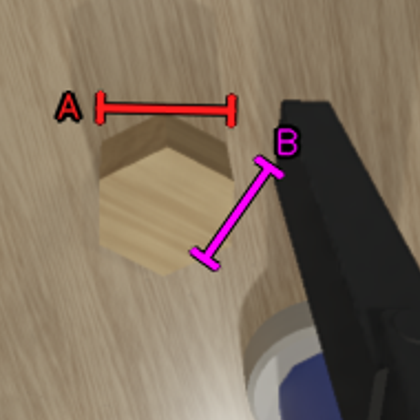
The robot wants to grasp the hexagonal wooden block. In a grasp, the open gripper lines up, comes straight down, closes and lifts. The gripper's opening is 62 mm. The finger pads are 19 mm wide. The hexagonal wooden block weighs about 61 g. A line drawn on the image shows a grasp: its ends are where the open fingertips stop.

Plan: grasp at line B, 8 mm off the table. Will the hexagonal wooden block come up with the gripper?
No
